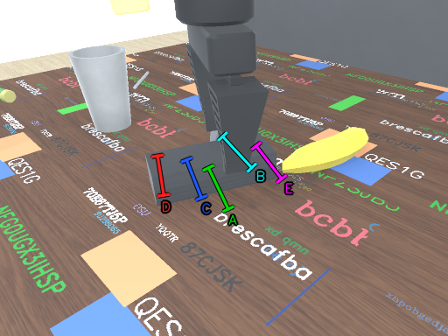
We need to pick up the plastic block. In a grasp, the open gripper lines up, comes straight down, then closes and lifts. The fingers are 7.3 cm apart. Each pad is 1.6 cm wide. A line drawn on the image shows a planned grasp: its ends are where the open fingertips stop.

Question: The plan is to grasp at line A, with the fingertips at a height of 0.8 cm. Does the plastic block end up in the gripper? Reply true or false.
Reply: false
